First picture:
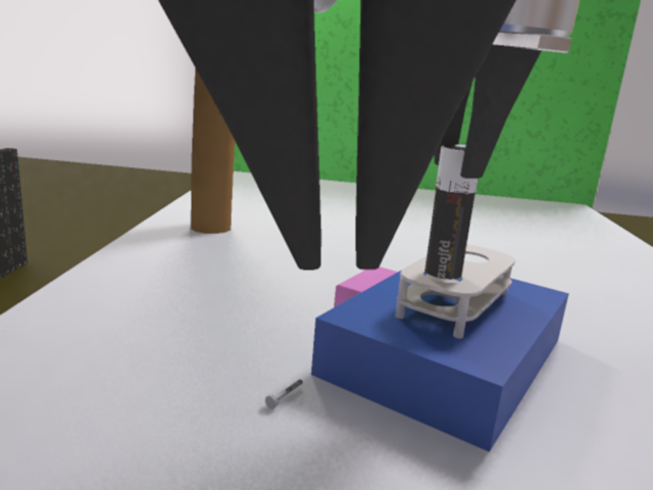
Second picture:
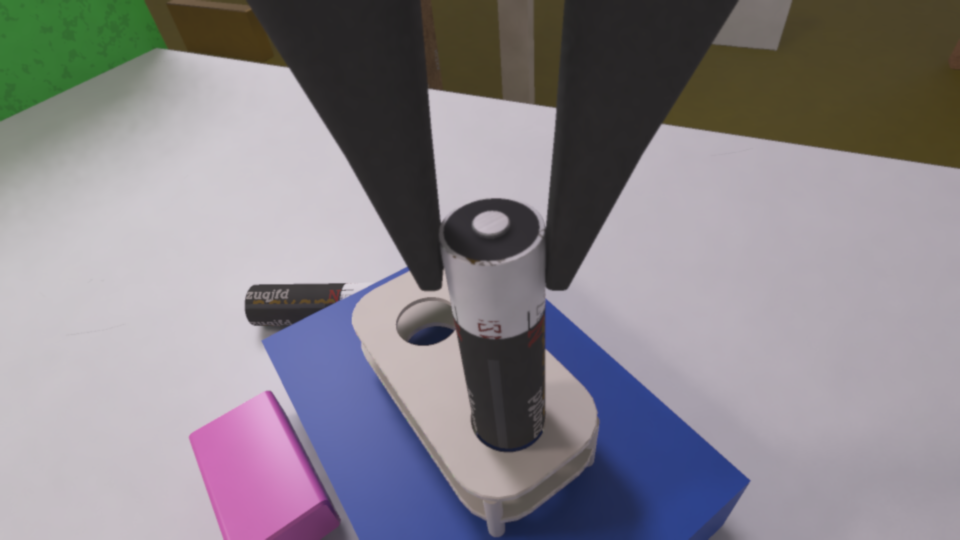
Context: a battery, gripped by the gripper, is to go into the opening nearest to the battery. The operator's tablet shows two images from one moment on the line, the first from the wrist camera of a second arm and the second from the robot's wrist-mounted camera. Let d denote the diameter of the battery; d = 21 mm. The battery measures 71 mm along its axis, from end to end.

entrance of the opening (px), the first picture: [443, 275]
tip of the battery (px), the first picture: [443, 273]
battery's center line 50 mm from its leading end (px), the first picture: [456, 185]
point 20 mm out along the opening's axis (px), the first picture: [448, 241]
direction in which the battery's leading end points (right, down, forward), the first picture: [-0.08, 0.95, 0.30]
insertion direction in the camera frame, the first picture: [-0.08, 0.95, 0.31]
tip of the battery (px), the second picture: [508, 414]
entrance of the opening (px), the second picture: [508, 416]
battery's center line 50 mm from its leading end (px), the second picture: [497, 296]
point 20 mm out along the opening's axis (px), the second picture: [504, 376]
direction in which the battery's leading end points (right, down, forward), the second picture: [0.08, 0.72, 0.69]
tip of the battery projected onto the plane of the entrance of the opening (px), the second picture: [509, 417]
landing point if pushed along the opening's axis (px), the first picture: [442, 275]
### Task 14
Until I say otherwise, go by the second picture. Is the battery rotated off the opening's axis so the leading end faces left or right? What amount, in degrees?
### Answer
0°
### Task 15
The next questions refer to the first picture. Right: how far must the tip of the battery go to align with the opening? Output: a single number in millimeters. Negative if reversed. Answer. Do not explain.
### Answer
0.2
